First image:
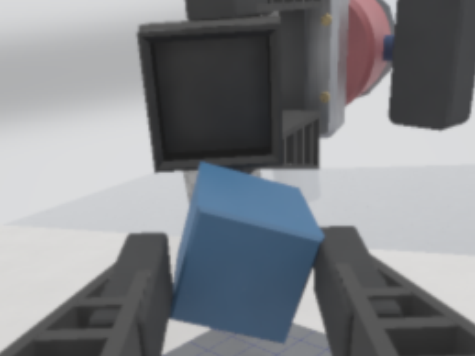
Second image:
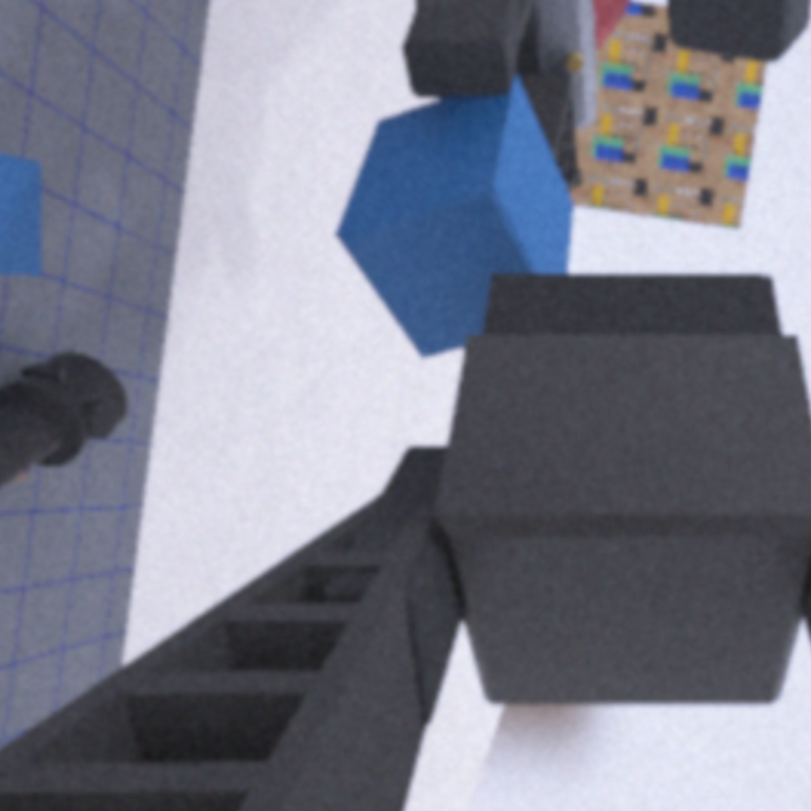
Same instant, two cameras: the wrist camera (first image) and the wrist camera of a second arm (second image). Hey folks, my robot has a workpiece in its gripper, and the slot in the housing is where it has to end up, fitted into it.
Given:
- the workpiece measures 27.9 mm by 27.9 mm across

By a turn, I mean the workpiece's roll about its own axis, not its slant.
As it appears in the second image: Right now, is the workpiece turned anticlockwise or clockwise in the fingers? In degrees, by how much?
18° anticlockwise
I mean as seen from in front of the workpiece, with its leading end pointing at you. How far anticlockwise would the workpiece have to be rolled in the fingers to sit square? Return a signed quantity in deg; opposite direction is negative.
-18
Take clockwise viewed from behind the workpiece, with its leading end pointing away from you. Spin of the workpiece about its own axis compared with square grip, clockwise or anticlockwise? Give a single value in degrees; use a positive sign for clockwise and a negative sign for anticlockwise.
18
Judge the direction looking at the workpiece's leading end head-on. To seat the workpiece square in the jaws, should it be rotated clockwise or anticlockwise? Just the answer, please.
clockwise
